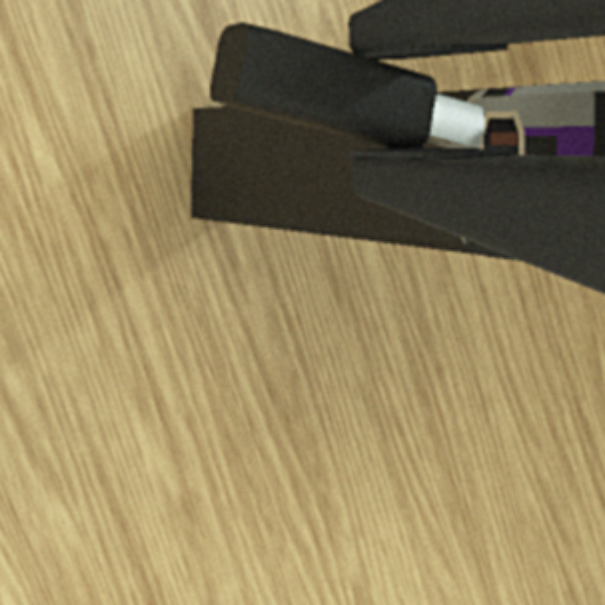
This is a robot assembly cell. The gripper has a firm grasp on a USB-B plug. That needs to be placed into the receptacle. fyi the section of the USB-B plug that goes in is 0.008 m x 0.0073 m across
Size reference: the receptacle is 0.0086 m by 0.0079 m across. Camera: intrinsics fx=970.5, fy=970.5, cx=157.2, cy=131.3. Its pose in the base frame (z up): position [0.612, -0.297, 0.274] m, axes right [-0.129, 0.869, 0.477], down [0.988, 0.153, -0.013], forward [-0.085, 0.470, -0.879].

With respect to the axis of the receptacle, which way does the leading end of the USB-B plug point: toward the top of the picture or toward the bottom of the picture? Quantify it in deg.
down, 9.8°
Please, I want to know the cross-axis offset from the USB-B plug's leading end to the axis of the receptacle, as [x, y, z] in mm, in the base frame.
[1.3, 0.2, -5.5]
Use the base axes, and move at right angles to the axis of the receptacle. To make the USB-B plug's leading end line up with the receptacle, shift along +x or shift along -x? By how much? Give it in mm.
+x, 1.3 mm
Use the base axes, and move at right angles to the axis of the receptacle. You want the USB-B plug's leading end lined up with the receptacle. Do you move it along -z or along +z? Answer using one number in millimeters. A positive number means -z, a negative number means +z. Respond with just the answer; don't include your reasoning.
5.5
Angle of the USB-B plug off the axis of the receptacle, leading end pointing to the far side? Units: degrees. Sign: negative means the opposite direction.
-4.3
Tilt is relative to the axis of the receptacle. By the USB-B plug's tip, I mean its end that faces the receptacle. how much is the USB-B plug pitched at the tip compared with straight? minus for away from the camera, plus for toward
+4.3°
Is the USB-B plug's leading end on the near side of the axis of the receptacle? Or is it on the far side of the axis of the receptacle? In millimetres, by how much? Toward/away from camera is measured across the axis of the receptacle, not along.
near side, 5.5 mm
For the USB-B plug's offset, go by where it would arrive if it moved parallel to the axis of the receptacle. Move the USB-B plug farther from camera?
Yes
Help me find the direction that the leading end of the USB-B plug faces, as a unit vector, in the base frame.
[0.06, 1.00, 0.07]
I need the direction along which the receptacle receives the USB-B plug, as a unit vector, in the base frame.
[-0.12, 0.99, 0.00]
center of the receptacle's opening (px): (501, 138)
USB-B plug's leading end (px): (468, 128)
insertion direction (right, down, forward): [0.88, 0.04, 0.48]
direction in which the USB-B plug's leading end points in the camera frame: [0.89, 0.21, 0.41]
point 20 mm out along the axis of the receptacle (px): (421, 134)
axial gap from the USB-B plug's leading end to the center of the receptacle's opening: 14.2 mm
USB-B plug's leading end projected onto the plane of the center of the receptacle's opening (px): (524, 131)
